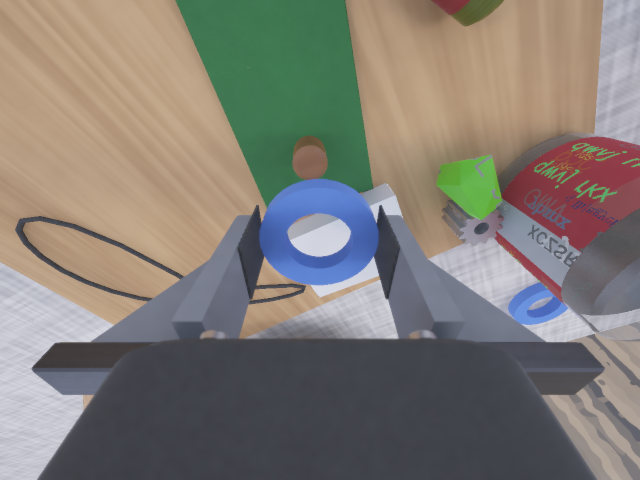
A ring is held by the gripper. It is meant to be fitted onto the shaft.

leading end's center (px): (319, 231)
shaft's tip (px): (310, 165)
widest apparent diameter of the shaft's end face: 26 px
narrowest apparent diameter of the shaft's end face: 25 px
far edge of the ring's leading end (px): (322, 272)
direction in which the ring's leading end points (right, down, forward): [0.00, -0.58, 0.82]
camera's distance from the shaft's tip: 10.4 cm
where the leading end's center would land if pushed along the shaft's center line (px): (316, 206)
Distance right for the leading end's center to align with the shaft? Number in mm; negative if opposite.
-1.4
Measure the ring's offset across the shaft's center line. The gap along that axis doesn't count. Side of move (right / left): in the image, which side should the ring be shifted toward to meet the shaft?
Left
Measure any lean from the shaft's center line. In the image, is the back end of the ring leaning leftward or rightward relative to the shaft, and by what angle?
Leftward, 3°
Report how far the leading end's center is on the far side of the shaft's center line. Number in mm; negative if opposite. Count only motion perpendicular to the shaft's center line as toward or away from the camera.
18.7
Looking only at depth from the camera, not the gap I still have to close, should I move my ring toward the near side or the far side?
Toward the near side.
